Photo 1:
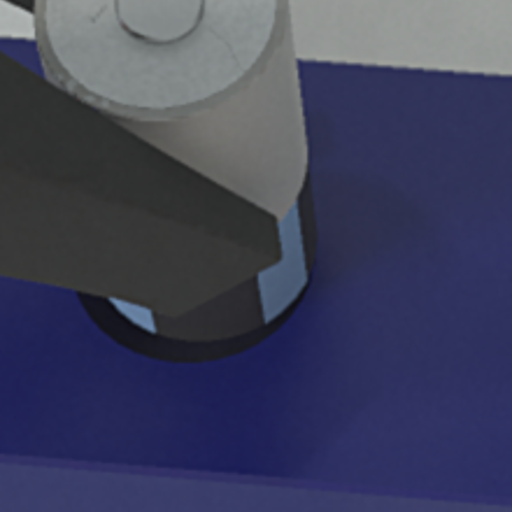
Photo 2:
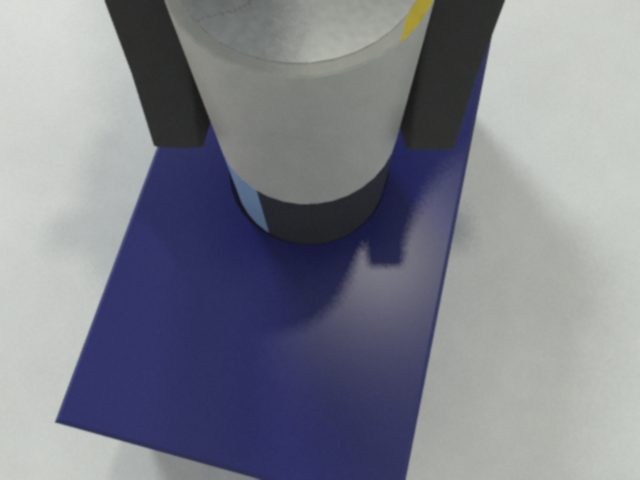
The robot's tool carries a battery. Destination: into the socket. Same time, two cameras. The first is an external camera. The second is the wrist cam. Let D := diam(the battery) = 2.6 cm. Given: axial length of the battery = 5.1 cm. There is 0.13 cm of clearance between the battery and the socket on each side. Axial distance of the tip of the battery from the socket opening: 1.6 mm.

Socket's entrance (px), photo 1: (192, 252)
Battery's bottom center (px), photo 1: (205, 241)
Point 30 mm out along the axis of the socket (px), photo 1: (166, 120)
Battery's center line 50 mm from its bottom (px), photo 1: (160, 8)
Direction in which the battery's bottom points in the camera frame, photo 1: [0.02, 0.41, 0.91]
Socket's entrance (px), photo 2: (308, 169)
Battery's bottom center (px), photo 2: (310, 173)
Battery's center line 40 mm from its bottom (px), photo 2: (302, 24)
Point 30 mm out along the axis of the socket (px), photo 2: (303, 72)
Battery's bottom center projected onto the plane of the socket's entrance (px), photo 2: (310, 177)
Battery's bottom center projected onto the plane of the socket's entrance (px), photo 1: (206, 248)
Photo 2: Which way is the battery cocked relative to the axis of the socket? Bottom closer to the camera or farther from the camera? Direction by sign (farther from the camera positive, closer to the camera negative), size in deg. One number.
0.0
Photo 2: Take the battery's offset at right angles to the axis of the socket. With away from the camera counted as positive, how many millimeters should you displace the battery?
1.6 mm
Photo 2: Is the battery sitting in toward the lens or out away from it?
in
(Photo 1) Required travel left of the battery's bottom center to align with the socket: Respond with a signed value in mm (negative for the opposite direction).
1.6
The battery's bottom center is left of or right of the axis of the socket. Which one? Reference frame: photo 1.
Right
